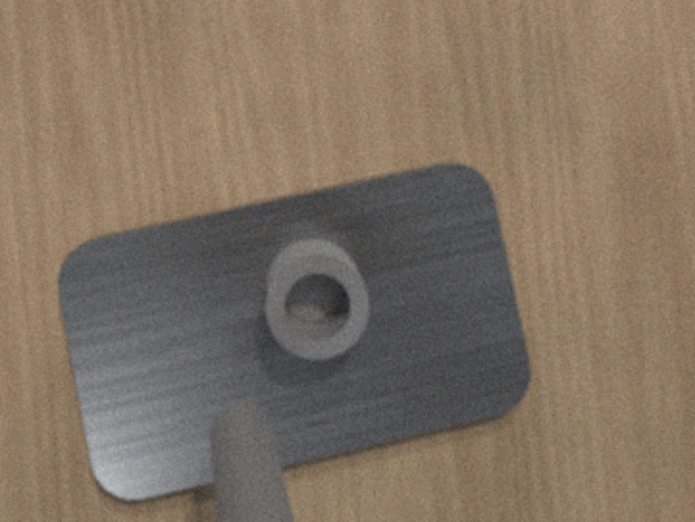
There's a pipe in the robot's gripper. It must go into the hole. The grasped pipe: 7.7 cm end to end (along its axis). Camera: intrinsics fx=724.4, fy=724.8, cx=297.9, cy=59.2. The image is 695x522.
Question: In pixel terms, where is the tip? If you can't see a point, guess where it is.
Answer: (239, 431)
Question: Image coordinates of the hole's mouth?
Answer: (317, 306)
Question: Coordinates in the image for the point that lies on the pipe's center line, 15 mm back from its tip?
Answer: (248, 478)
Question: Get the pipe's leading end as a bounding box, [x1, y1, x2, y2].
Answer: [210, 401, 269, 462]
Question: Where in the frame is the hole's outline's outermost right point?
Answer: (350, 304)
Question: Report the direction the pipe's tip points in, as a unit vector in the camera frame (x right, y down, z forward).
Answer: [-0.16, 0.06, 0.99]
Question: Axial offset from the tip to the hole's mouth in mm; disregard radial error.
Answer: 8.6 mm
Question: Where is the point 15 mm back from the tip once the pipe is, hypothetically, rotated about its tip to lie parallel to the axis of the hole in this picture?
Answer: (235, 481)
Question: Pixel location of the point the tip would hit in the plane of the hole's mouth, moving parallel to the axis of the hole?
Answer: (241, 408)
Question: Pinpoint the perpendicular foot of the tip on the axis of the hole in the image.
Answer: (321, 322)
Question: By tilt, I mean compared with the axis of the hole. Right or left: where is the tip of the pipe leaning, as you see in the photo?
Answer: left
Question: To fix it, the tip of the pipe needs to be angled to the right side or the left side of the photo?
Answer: It needs to be angled to the right side.
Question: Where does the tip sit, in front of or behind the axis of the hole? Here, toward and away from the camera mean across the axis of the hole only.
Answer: behind
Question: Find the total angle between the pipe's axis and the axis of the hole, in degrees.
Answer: 7
